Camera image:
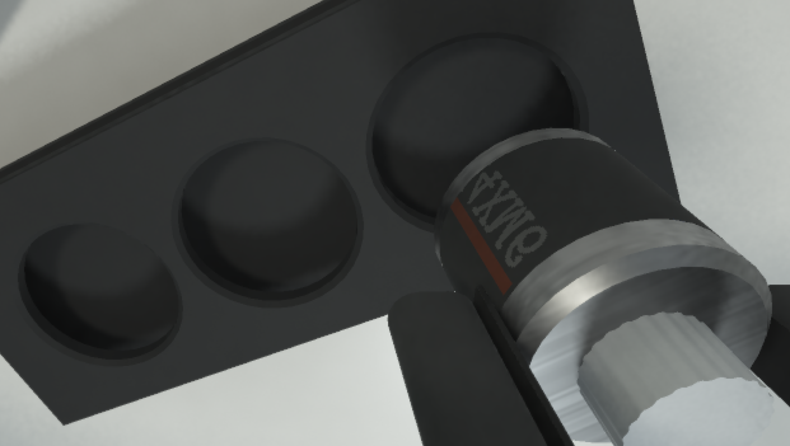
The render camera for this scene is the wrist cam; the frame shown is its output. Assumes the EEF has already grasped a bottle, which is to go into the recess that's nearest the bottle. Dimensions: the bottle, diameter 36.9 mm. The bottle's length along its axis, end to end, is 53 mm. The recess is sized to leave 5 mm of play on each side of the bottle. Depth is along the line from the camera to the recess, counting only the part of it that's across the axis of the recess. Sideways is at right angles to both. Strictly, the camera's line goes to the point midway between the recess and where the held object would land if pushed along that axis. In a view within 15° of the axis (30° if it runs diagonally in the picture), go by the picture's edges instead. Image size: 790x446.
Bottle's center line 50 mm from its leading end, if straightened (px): (621, 395)
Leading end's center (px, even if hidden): (525, 214)
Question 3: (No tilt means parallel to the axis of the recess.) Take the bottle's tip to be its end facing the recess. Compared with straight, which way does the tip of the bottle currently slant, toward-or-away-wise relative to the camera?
Toward the camera
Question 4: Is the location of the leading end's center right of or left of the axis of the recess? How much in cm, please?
Right, 0.29 cm
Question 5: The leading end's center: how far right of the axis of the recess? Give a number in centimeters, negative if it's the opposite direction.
+0.29
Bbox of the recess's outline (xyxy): [372, 39, 581, 232]
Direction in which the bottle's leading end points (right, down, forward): [-0.07, -0.56, 0.83]
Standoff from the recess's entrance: 3.07 cm
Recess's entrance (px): (474, 143)
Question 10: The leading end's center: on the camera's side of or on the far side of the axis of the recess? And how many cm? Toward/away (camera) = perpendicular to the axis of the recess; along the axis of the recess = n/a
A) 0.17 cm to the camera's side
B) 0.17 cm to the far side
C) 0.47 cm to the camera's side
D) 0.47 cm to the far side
D
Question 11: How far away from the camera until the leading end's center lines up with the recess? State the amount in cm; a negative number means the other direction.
-0.47
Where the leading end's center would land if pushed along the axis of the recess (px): (494, 154)
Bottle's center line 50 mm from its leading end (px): (680, 410)
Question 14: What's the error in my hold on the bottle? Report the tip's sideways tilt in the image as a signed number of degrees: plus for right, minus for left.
-6°
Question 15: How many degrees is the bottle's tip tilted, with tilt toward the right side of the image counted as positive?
-6°
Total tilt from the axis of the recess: 10°
